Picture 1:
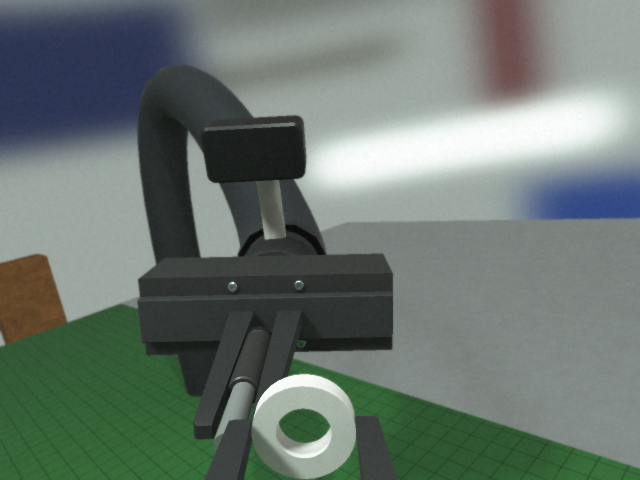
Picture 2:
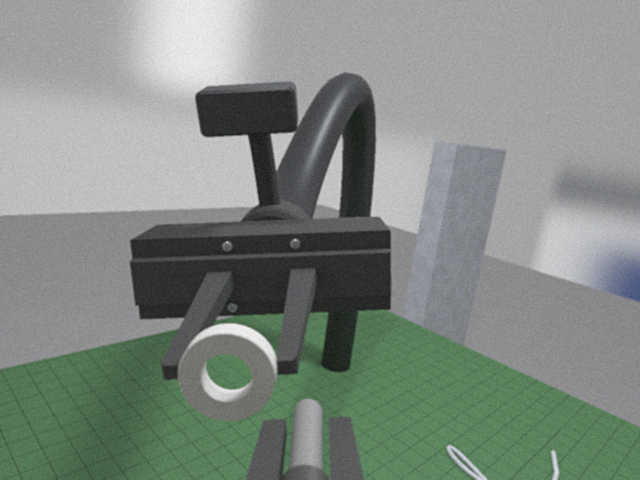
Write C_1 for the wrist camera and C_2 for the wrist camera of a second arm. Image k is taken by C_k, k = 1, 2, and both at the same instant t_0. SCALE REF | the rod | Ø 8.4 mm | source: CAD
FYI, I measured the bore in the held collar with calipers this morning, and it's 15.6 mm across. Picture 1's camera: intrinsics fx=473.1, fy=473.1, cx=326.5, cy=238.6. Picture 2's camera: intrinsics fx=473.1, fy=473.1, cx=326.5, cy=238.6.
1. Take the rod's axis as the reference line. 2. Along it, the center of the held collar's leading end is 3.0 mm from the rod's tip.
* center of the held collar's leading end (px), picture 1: [304, 419]
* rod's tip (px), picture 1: [227, 445]
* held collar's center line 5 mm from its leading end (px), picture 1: [304, 429]
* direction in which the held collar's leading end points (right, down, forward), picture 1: [0.00, -0.22, 0.98]
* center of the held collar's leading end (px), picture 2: [226, 378]
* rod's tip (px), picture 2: [308, 411]
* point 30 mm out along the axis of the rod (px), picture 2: [310, 363]
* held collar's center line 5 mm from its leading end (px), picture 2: [229, 370]
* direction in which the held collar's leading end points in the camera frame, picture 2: [0.00, 0.22, -0.98]
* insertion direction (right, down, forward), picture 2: [0.02, 0.22, -0.98]
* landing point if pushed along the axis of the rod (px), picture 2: [224, 383]
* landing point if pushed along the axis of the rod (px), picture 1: [305, 413]
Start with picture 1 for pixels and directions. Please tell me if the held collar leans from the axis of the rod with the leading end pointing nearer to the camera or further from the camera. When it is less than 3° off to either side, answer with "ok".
ok
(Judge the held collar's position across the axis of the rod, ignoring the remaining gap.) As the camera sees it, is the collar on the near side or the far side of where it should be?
the near side
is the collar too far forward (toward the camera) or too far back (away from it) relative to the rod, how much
too far forward, 15.2 mm
